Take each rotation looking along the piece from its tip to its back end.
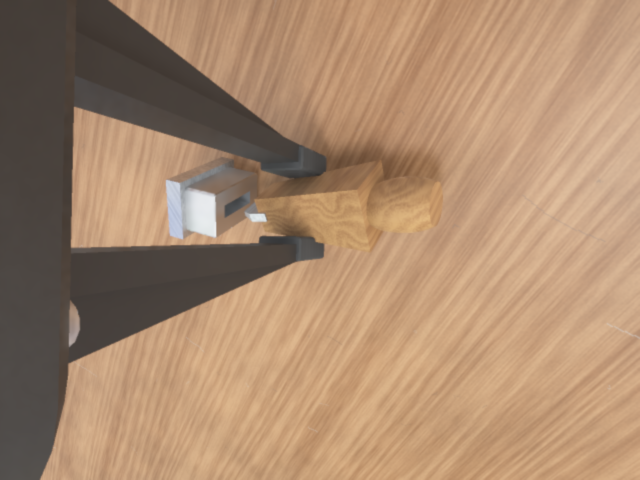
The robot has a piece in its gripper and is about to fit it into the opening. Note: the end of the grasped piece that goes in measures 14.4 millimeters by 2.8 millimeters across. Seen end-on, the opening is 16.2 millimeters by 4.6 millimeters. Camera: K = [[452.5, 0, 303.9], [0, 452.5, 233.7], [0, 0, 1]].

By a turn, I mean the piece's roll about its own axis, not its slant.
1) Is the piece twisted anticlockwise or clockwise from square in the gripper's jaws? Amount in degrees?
clockwise, 31 degrees
